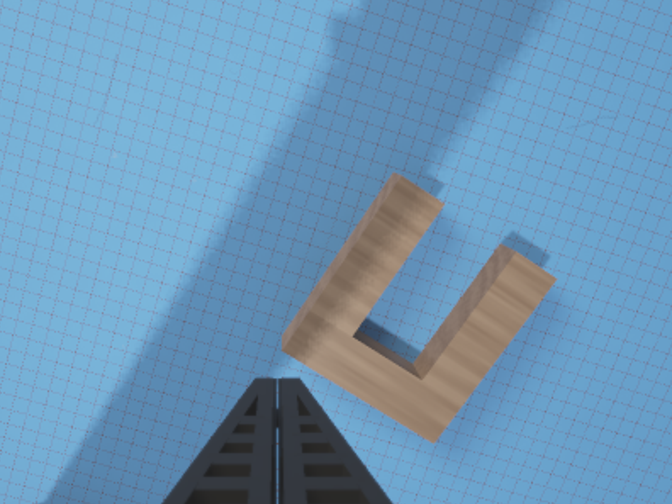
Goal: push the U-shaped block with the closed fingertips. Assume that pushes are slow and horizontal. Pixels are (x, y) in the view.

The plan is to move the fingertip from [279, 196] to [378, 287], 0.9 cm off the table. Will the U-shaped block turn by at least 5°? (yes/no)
no
